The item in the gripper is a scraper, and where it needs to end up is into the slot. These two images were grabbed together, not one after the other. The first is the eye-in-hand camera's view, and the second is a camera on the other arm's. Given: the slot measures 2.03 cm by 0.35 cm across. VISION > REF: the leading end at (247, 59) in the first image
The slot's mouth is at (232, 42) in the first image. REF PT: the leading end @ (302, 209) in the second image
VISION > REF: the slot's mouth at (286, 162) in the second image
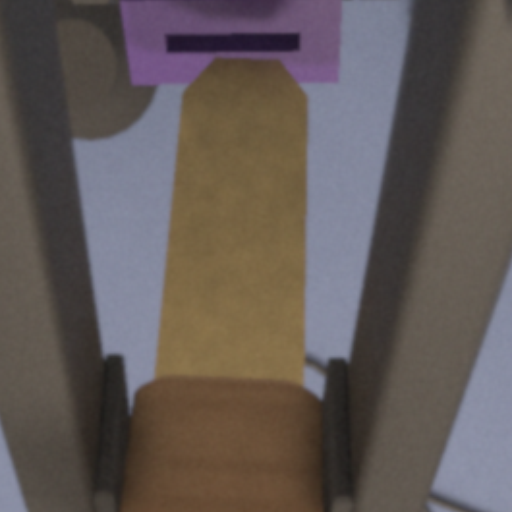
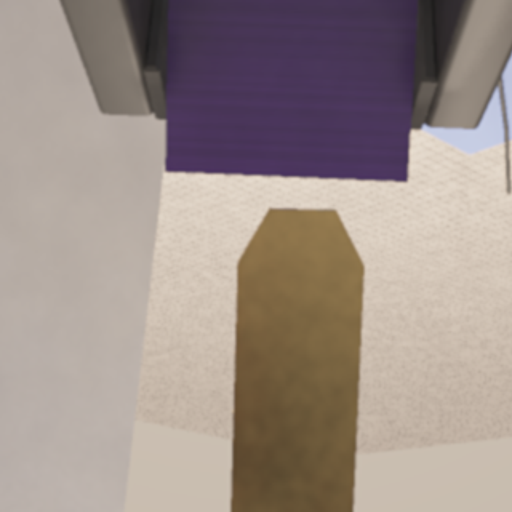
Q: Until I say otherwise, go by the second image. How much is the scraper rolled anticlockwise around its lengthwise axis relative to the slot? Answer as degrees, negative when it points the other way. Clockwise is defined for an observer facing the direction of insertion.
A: -3
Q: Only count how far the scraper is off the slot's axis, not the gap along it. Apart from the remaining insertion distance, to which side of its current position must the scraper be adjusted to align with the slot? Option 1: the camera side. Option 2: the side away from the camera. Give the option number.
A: 2
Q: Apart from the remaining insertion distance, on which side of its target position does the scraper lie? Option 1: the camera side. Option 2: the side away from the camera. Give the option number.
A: 1
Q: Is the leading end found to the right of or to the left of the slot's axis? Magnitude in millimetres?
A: 3 mm right
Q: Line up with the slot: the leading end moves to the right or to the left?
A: Left
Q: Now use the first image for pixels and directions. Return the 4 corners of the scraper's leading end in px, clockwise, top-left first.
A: (215, 57), (279, 59), (279, 62), (215, 60)
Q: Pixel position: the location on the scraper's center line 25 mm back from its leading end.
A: (240, 183)
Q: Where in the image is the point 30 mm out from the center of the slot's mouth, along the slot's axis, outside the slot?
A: (221, 186)
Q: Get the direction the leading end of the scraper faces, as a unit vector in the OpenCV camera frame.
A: [0.06, -0.84, 0.55]
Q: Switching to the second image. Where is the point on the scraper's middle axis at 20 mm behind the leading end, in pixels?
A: (297, 345)
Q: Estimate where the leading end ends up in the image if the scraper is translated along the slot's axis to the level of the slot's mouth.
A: (304, 166)
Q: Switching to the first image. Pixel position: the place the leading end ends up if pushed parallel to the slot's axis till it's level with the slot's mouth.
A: (248, 32)
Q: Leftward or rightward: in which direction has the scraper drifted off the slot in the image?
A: Rightward
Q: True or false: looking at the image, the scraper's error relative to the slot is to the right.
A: True
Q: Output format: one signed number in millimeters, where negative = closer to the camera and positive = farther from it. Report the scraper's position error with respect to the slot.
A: -2
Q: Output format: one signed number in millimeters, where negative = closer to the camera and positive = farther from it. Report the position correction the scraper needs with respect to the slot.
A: 2
